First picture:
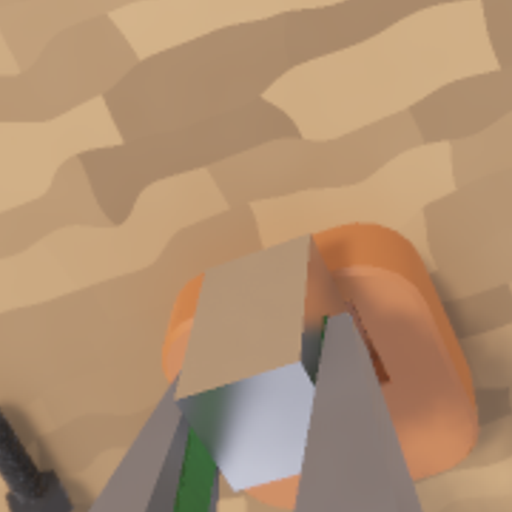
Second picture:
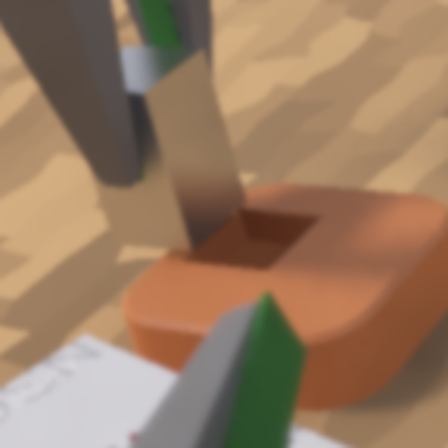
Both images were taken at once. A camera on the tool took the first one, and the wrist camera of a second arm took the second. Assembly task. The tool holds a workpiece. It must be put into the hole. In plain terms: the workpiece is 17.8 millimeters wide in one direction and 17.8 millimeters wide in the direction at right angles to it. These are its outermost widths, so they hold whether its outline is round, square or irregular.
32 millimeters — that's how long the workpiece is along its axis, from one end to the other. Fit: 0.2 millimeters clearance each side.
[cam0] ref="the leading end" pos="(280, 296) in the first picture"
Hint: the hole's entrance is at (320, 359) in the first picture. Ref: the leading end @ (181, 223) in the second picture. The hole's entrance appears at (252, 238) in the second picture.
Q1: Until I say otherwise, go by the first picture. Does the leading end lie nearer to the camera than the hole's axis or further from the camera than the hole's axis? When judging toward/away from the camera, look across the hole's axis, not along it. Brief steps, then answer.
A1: The first picture: leading end at (280, 296), hole at (320, 359)
The second picture: leading end at (181, 223), hole at (252, 238)
Let g be the gap along the axis, d the offset away from the first picture's camera, and s the offset to the right in the first picture
s ≈ -7.2 mm
In the first picture it looks -9.6 mm out along the axis: 0.64 g + 0.77 d + 0.03 s = -9.6
In the second picture it looks 6.3 mm out along the axis: 0.88 g - 0.43 d + 0.17 s = 6.3
Solving: g = 1.8 mm, d = -13.7 mm
Final answer: Nearer
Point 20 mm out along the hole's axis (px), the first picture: (315, 442)
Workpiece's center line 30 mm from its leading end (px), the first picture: (266, 422)
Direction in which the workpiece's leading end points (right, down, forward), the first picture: [0.04, -0.50, 0.87]
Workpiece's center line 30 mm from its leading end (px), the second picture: (136, 76)
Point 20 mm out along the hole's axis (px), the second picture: (225, 140)
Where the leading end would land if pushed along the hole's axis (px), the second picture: (183, 231)
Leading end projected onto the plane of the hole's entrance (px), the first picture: (281, 289)
